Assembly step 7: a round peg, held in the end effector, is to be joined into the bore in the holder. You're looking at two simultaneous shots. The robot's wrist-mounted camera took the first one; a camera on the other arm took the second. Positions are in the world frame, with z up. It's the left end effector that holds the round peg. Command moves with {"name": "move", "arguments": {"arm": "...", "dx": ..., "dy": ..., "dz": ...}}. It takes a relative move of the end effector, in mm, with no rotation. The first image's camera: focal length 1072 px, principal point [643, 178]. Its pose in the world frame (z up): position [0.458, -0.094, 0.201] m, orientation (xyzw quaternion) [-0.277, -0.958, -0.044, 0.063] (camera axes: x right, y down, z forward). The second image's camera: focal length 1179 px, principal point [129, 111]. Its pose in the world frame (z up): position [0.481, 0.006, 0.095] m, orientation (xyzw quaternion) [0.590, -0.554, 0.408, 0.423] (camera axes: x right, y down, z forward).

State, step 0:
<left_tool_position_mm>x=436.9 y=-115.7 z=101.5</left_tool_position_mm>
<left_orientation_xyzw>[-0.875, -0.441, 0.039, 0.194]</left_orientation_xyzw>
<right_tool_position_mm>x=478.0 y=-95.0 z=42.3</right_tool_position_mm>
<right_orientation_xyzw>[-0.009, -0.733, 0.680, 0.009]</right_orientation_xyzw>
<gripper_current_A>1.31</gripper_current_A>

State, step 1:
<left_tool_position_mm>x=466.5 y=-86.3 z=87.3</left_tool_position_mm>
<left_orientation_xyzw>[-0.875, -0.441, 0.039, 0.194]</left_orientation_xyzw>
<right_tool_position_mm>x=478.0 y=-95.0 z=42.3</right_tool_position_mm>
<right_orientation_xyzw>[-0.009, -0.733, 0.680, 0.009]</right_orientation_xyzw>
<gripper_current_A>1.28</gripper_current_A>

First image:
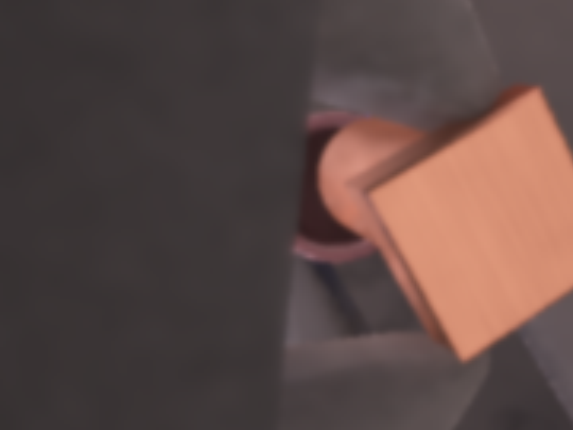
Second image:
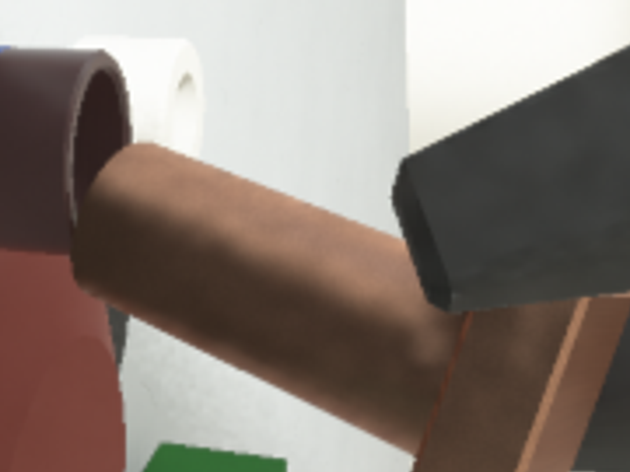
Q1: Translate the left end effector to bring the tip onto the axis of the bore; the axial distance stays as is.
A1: {"name": "move", "arguments": {"arm": "left", "dx": 5.8, "dy": -1.8, "dz": 0.0}}
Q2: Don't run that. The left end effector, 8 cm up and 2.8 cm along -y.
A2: {"name": "move", "arguments": {"arm": "left", "dx": 0.0, "dy": -28.0, "dz": 80.0}}
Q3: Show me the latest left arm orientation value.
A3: [-0.875, -0.441, 0.039, 0.194]
